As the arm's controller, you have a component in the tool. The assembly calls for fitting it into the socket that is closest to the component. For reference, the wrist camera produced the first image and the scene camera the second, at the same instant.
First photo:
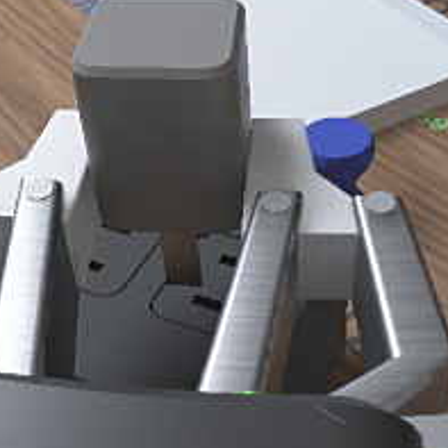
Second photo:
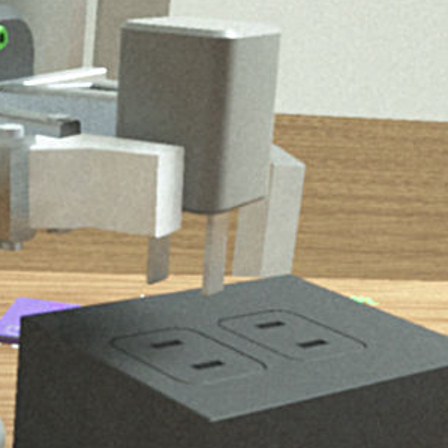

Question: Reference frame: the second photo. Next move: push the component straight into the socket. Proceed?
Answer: No. Swing the component's top 2° right, pivoting on its tip. Twist it 20° clockwise, as seen from its top. Shift the component 2.0 mm right and 7.0 mm towards the camera. Then slide it straight in.
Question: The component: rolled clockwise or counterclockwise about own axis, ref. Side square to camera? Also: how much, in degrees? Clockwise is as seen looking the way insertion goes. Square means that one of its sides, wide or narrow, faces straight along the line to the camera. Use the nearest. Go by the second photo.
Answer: 29° clockwise
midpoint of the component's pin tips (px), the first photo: (189, 259)
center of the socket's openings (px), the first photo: (223, 282)
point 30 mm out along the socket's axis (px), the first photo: (212, 168)
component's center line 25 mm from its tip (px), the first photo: (175, 160)
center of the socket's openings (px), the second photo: (187, 354)
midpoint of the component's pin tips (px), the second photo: (184, 287)
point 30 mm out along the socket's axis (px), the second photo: (203, 206)
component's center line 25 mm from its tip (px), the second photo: (192, 164)
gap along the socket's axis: 11.5 mm
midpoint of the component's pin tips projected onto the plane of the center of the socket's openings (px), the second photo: (178, 341)
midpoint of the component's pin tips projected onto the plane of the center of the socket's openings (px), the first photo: (194, 299)
